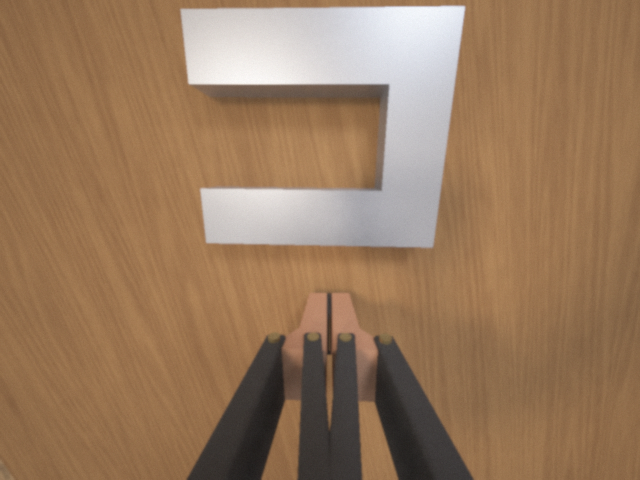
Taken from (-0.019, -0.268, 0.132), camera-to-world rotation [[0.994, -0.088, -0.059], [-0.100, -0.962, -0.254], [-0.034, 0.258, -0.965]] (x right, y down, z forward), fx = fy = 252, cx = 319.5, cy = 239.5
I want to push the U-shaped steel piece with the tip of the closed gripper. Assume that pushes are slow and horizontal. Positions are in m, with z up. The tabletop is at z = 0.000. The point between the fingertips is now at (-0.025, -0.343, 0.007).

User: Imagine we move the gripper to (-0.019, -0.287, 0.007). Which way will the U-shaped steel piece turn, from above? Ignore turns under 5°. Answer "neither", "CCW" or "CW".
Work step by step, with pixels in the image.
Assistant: The push goes from (329, 312) to (332, 211).
In the image, it goes mostly up.
The center of mass is at (334, 142).
The push's line passes through the center of mass.
Pushing up, through the center of mass, slides it with almost no turn.
Answer: neither
